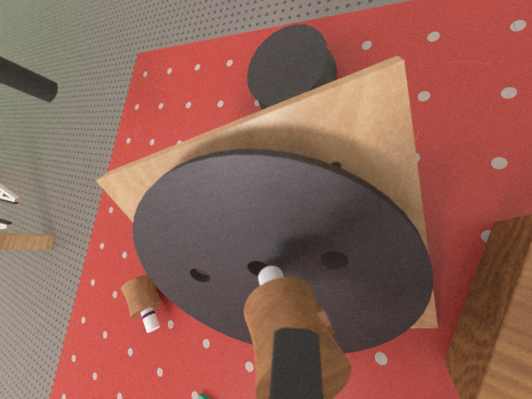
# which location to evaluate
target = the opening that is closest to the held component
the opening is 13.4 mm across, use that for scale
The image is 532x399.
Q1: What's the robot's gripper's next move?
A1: Tilt the held component's rear end 20.5 degrees to the left and 18.4 degrees further from the camera, pivoting on its tip. Shift the held component 6.7 mm to the left and 4.6 mm further from the camera. Then push it straight in.

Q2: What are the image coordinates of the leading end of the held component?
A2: (270, 275)

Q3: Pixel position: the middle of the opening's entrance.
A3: (259, 269)

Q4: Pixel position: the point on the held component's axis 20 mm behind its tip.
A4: (279, 303)

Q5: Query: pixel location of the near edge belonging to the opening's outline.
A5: (260, 261)

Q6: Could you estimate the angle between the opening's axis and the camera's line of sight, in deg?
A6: 53.9

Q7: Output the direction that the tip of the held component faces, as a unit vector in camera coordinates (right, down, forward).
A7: [-0.20, -0.38, 0.90]

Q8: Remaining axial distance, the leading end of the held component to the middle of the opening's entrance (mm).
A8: 5.1 mm

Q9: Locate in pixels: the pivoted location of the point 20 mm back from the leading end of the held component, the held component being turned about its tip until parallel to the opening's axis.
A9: (261, 310)

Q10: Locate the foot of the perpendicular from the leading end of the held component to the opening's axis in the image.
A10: (256, 276)

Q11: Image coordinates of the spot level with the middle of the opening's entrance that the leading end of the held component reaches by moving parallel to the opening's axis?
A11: (272, 267)
